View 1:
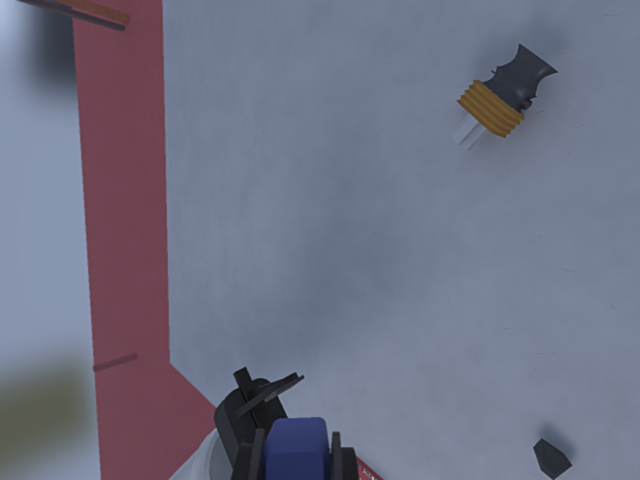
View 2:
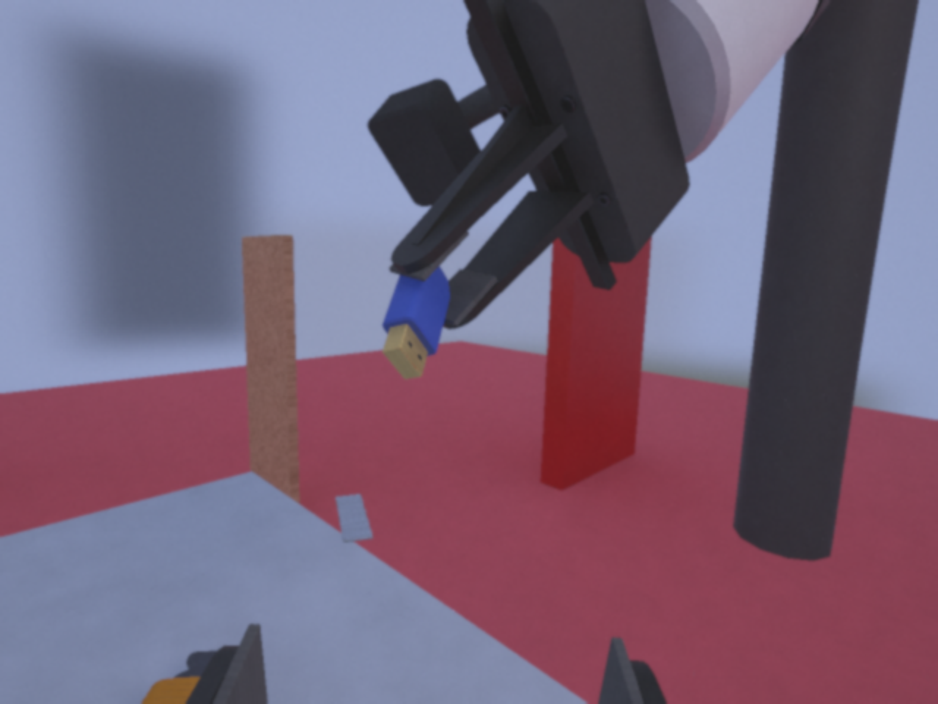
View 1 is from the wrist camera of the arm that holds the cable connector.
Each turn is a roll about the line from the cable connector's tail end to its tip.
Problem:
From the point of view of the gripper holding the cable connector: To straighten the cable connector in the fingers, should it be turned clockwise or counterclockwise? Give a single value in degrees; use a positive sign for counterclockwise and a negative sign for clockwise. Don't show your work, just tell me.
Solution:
-4

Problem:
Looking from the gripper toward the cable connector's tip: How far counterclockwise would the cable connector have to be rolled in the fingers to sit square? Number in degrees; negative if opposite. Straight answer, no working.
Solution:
-4

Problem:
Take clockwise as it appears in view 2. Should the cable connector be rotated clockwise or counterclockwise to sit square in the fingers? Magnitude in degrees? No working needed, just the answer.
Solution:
counterclockwise, 4°
